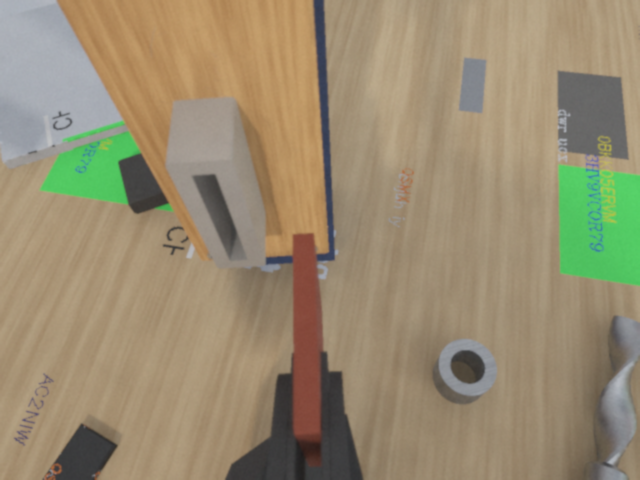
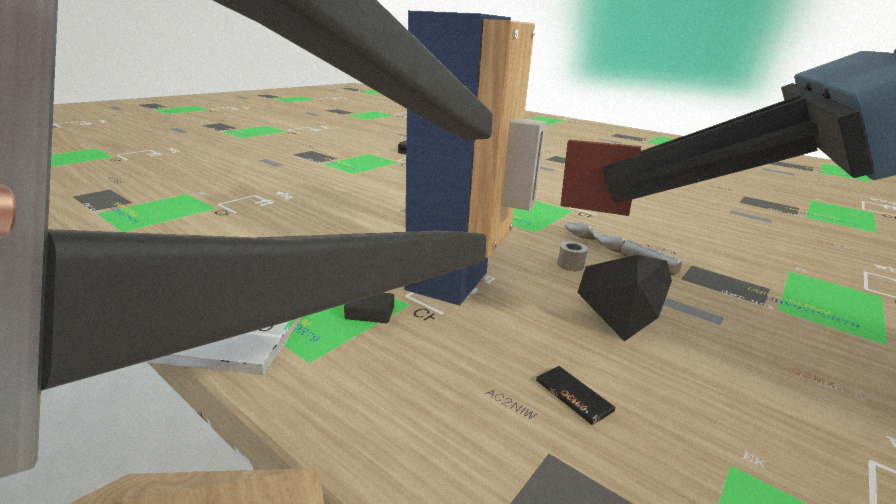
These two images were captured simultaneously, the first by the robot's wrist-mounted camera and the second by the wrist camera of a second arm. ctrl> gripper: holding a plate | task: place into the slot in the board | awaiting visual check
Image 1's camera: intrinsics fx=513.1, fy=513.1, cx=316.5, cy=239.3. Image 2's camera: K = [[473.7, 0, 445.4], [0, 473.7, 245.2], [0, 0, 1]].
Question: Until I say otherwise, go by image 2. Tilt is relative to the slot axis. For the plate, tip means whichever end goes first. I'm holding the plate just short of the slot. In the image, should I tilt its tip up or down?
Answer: Up

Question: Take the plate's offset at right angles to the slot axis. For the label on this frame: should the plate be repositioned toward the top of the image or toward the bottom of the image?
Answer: Top

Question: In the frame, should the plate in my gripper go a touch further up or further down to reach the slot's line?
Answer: up

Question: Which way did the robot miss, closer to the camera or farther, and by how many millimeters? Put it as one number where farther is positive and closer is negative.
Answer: +19.5 mm
